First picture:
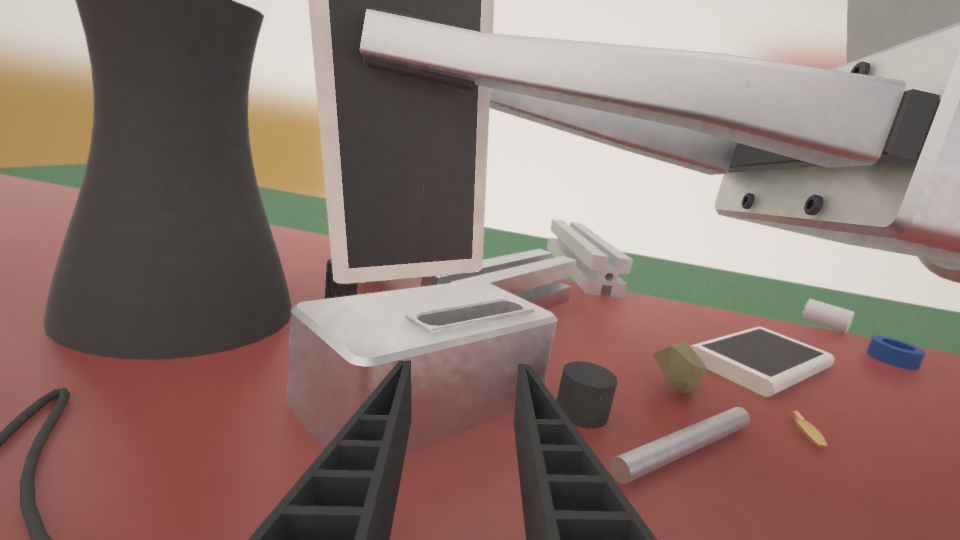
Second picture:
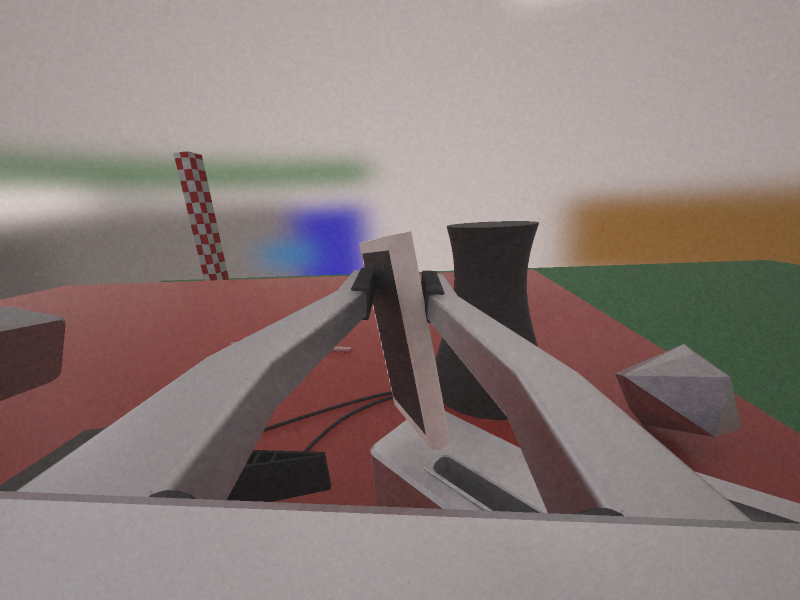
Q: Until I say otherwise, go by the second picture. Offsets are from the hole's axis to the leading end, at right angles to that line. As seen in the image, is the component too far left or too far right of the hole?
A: Too far left
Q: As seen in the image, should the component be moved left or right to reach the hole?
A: Right
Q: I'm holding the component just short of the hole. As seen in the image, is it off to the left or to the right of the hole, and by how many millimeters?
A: To the left, 28 mm
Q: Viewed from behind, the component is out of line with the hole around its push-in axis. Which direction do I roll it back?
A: Counterclockwise
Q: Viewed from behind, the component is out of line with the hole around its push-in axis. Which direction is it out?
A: Clockwise
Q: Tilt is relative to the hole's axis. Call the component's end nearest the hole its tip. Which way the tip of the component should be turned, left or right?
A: It should be turned to the left.
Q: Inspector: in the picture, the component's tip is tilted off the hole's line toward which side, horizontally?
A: Right
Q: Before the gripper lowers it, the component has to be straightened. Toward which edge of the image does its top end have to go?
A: Right
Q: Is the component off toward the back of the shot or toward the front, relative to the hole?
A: Toward the back
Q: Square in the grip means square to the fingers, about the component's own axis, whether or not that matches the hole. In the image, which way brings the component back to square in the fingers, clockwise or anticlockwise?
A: clockwise
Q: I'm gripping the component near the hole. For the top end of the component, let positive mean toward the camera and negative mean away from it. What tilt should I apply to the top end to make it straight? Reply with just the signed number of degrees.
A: 4
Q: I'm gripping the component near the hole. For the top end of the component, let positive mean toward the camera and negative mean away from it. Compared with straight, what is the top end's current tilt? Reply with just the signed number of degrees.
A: -4
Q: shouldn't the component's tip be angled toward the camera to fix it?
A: no
